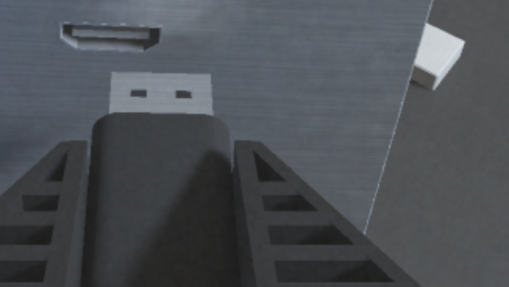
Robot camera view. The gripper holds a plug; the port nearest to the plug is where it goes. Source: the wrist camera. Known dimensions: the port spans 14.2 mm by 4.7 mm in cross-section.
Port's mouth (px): x=110, y=37
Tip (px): x=160, y=83
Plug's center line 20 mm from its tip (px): x=160, y=198
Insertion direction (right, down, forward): [0.00, -0.58, 0.81]
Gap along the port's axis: 6 mm
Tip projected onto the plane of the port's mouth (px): x=160, y=56
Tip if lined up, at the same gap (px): x=109, y=64
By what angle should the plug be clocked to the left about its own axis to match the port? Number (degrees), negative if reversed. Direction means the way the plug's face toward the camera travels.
-1
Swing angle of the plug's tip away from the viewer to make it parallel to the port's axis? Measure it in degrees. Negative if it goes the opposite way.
0
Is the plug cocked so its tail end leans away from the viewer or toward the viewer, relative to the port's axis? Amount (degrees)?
0 deg
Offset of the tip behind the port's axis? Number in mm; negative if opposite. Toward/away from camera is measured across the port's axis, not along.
+3
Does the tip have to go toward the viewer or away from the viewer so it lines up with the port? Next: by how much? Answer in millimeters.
3 mm toward
